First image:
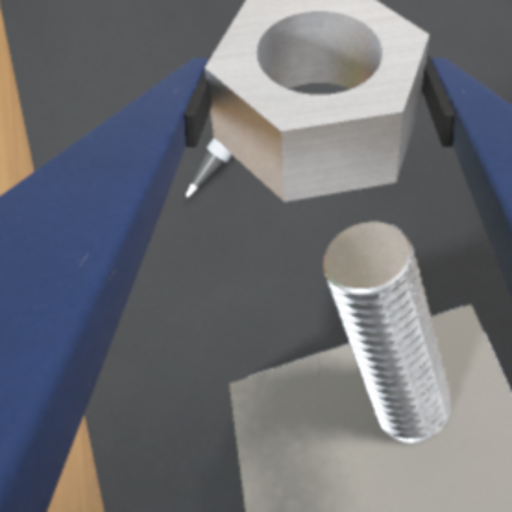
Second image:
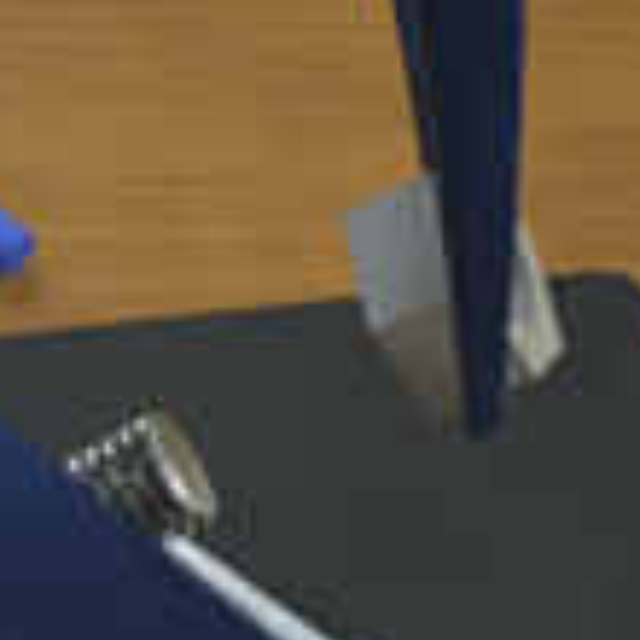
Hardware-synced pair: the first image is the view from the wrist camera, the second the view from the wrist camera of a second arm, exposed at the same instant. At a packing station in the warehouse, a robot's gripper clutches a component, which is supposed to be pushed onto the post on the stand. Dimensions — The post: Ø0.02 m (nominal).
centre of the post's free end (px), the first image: (366, 254)
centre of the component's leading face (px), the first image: (319, 122)
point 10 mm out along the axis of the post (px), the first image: (356, 222)
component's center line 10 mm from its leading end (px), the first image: (319, 81)
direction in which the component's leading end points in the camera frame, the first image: [0.00, 0.72, 0.69]
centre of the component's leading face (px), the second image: (405, 305)
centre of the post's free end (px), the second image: (184, 464)
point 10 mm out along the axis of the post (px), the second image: (239, 433)
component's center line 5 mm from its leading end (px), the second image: (434, 292)
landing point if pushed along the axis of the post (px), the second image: (165, 446)
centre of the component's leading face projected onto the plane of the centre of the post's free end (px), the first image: (368, 277)
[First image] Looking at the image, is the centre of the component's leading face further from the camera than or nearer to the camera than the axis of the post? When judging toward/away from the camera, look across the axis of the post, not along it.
nearer
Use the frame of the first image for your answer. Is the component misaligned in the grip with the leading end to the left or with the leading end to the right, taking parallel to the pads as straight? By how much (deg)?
0.0°
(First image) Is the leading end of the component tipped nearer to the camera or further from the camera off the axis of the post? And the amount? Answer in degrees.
9.3° further
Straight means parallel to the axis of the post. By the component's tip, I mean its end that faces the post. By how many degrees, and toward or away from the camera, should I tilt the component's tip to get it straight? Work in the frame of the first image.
9.3 degrees, toward the camera.
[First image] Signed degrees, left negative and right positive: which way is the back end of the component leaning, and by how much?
+11.9°
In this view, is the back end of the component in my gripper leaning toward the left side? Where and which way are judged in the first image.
No
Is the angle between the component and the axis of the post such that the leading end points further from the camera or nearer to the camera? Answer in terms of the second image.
further
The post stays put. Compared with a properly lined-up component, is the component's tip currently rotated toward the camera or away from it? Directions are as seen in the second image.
The tip is rotated 13.8° away from the camera.
